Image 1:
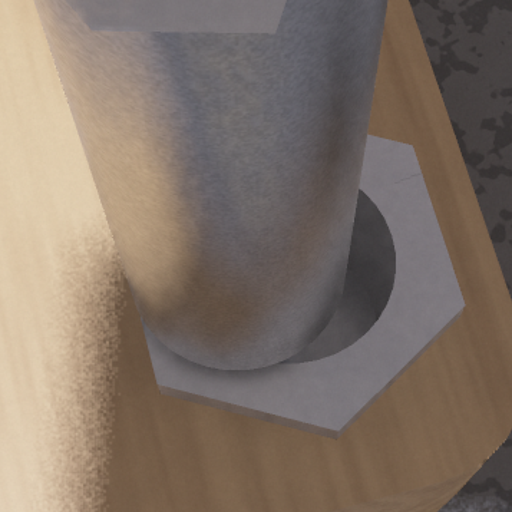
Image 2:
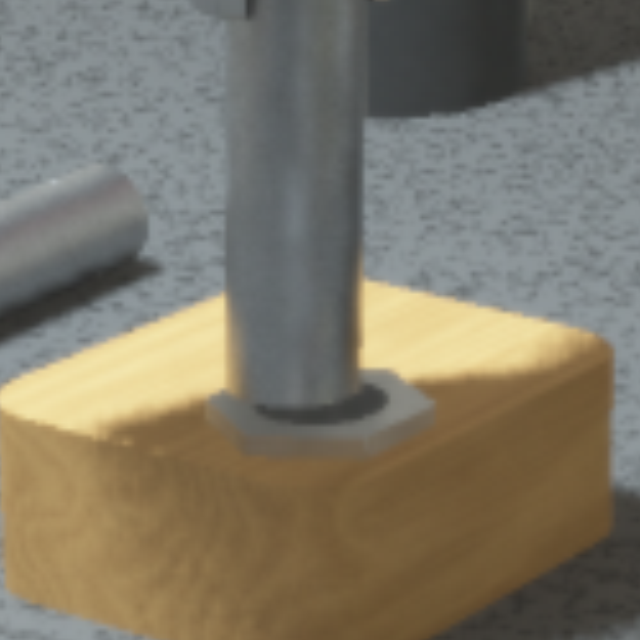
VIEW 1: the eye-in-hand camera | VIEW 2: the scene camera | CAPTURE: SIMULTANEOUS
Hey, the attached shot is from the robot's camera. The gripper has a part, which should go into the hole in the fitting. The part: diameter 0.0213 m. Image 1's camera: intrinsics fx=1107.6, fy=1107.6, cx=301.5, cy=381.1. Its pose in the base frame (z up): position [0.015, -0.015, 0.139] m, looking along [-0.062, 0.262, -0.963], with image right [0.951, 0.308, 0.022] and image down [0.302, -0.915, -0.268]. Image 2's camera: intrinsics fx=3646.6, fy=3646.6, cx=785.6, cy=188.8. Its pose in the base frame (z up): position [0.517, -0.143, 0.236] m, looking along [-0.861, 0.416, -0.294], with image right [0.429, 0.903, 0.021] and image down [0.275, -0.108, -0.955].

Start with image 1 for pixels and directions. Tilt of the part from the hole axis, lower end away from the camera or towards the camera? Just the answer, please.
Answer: towards
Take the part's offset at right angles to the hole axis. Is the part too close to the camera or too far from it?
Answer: Too close
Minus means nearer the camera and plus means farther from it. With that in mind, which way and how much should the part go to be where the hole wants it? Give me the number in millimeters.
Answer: +1.2 mm
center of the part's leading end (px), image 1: [237, 267]
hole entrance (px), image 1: [289, 260]
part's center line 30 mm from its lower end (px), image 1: [223, 104]
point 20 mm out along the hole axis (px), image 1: [291, 170]
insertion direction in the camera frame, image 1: [-0.02, 0.27, 0.96]
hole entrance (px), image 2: [320, 400]
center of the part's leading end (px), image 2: [293, 384]
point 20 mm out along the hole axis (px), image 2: [318, 279]
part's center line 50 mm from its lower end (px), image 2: [295, 76]
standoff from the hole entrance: 1.5 mm
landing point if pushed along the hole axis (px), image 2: [293, 394]
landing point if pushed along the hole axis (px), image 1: [238, 273]
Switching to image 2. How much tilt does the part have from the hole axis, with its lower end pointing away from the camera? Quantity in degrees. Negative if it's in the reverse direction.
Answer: -1
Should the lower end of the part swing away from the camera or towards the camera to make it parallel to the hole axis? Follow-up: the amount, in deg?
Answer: away, 1°
